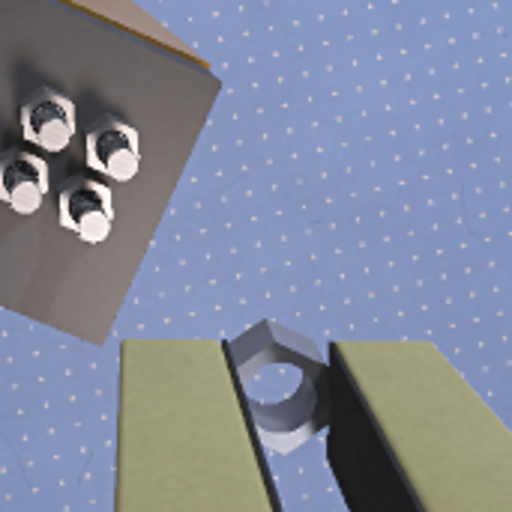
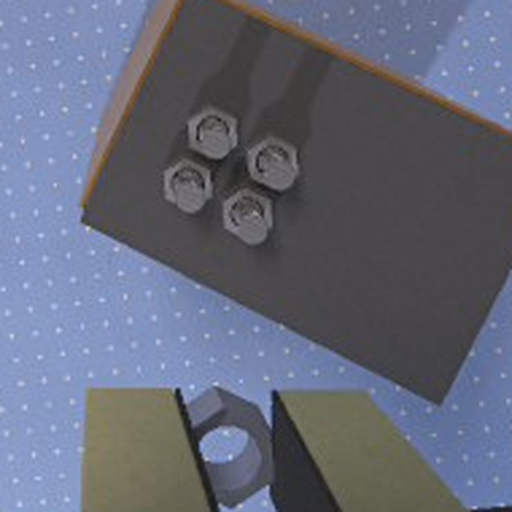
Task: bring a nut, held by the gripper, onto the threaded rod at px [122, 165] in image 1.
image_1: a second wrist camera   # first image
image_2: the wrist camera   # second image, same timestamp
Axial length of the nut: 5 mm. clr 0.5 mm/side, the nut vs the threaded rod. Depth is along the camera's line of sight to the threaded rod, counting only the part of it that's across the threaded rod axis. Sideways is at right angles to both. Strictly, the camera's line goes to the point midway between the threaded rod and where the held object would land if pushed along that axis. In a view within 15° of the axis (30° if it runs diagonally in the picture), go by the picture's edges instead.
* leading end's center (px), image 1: [269, 370]
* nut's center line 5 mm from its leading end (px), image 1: [279, 397]
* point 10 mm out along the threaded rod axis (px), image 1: [133, 184]
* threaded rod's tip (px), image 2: [190, 198]
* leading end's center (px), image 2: [217, 432]
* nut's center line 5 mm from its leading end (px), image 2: [227, 458]
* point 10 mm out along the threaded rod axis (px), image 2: [192, 213]
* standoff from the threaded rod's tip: 7.68 cm
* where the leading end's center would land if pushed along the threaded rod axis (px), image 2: [186, 219]
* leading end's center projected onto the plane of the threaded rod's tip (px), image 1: [126, 141]

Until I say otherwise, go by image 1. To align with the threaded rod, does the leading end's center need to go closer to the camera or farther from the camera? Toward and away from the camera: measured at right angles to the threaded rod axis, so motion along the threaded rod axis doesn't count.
farther

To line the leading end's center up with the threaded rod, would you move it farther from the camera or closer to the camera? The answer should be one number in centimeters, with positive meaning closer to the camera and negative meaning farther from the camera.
-0.33

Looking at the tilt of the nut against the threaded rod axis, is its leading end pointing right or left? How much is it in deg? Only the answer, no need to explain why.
right, 6 degrees

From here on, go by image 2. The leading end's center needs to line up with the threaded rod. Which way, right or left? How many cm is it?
right, 0.13 cm

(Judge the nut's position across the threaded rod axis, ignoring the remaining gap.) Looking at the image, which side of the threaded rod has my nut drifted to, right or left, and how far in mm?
Left, 1.3 mm
